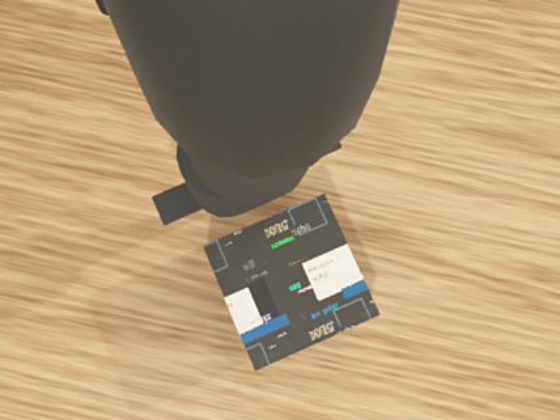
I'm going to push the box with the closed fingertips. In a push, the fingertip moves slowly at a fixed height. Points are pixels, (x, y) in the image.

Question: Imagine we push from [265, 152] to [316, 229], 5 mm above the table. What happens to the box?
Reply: It slides, and turns clockwise by about 15° (seen from above).
